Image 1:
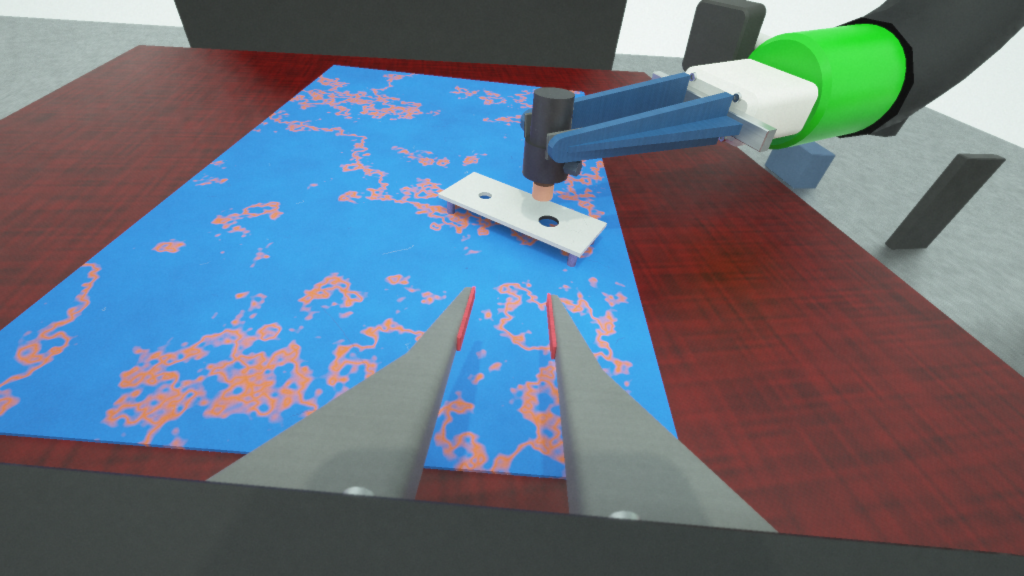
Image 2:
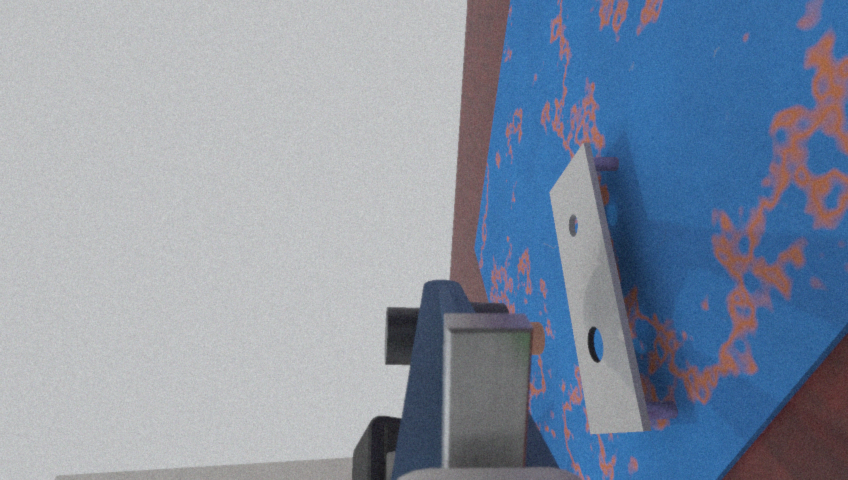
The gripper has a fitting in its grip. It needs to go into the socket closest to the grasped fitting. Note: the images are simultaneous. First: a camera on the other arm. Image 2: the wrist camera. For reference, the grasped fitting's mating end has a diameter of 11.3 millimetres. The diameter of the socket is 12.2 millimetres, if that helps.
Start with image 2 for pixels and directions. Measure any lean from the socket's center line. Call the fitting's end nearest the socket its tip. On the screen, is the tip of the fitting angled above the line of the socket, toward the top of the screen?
No
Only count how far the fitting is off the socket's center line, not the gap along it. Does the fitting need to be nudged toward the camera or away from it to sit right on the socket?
Toward it
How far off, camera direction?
6 mm too far from the camera.
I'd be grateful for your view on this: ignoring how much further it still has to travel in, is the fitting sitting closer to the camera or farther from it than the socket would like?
farther
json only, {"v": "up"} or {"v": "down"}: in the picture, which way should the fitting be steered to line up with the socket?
{"v": "down"}
